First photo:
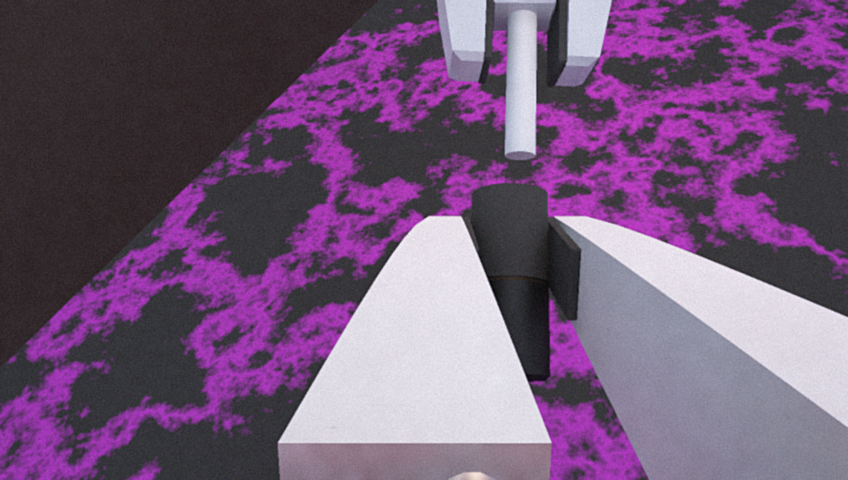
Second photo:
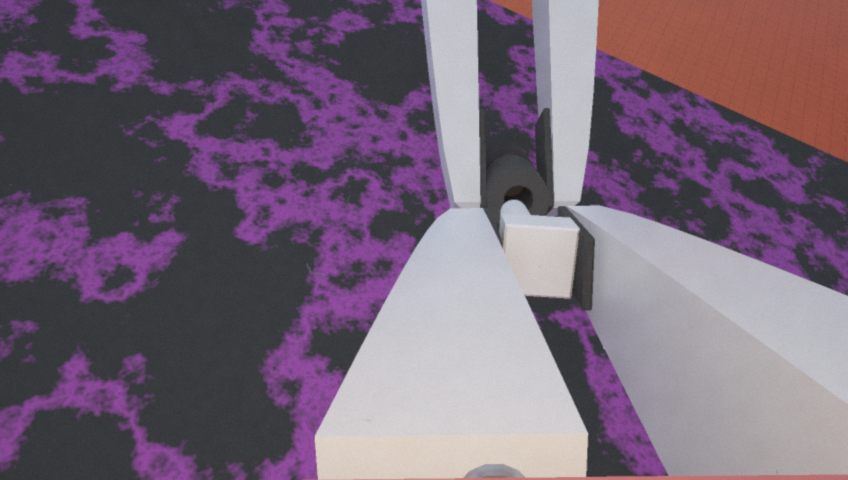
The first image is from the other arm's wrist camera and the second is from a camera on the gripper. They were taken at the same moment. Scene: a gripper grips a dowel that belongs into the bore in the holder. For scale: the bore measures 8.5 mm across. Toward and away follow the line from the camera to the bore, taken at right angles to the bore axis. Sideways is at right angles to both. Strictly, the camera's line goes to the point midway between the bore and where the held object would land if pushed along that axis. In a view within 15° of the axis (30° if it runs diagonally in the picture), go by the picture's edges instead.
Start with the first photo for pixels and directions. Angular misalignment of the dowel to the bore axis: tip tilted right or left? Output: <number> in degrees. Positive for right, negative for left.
-0.9
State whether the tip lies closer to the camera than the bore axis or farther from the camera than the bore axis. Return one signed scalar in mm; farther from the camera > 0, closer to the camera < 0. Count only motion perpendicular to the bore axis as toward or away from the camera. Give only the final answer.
1.0
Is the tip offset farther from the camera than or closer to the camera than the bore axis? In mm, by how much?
farther, 1.0 mm
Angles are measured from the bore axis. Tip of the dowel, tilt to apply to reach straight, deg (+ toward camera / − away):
4.1°
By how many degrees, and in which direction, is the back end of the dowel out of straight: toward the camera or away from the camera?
4.1°, toward the camera
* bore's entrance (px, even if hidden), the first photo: [509, 195]
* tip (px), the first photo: [520, 155]
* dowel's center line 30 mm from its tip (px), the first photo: [521, 41]
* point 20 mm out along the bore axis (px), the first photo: [509, 118]
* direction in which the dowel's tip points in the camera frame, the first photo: [-0.04, 0.98, -0.17]
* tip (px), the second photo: [513, 213]
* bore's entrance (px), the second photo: [518, 200]
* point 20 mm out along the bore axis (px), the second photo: [527, 221]
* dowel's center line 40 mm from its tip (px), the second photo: [533, 252]
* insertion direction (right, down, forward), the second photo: [0.01, -0.33, 0.95]
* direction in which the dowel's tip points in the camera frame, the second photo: [0.02, -0.26, 0.97]
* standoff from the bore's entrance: 10.5 mm
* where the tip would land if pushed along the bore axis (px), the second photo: [509, 202]
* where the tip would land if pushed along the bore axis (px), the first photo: [520, 196]
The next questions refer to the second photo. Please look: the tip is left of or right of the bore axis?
left
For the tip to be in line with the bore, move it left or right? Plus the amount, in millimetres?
right, 2.7 mm
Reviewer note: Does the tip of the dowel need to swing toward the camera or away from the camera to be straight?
The tip needs to swing 4.0° toward the camera.
